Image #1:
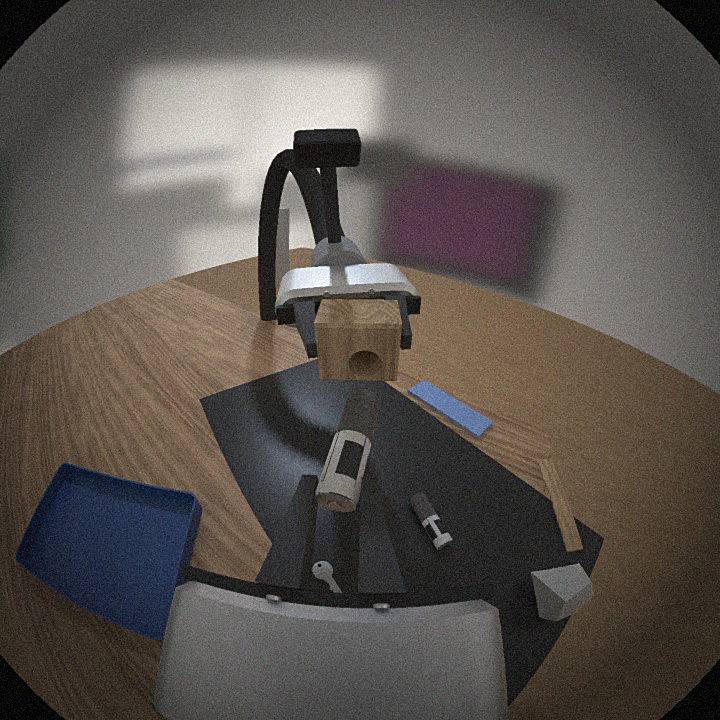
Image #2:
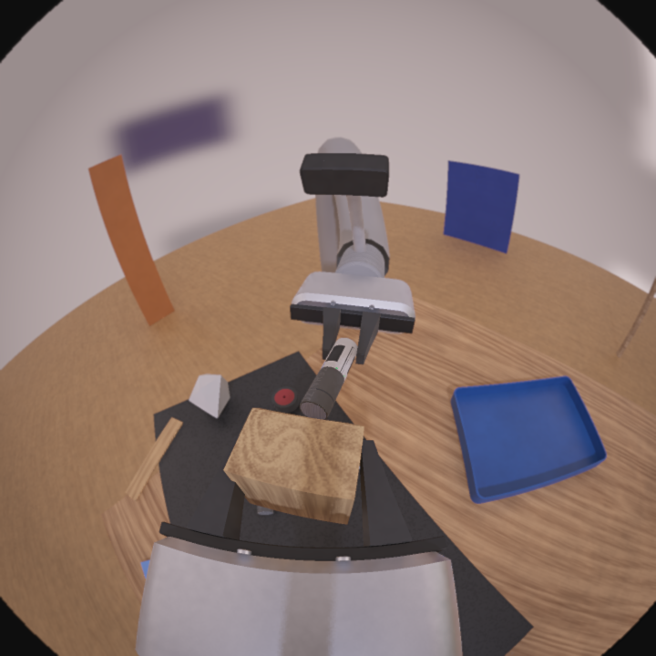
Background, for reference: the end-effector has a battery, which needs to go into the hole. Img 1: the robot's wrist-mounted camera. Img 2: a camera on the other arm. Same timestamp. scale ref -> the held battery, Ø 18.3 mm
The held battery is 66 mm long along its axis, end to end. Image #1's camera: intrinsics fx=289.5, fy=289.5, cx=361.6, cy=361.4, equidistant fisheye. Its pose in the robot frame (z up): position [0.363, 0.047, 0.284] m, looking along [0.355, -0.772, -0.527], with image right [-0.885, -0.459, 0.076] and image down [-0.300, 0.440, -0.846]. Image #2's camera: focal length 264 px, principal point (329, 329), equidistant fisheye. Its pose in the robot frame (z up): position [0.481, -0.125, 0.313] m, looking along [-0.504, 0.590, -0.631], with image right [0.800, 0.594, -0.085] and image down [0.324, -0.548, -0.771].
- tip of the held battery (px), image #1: (364, 398)
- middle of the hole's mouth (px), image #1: (365, 364)
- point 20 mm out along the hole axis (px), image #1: (364, 385)
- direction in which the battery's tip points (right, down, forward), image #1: [0.19, -0.58, 0.79]
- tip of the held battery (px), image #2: (313, 411)
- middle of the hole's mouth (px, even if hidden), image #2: (302, 443)
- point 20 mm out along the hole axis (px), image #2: (311, 414)
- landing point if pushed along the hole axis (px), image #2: (302, 448)
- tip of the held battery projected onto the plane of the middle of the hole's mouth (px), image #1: (365, 370)
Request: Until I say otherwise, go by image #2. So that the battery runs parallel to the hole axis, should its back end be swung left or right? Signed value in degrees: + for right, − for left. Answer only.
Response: -10
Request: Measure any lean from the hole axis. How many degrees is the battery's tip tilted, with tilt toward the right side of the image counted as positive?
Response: -10°
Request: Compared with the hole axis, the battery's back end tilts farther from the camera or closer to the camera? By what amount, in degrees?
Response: closer, 2°
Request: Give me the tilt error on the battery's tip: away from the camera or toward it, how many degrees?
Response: Away from the camera, 2°
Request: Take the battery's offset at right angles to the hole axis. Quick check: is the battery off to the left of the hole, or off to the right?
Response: It's off to the right.
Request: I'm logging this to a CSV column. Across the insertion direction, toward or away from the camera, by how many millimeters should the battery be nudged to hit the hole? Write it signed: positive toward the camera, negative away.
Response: 4.9
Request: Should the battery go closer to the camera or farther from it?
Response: Closer
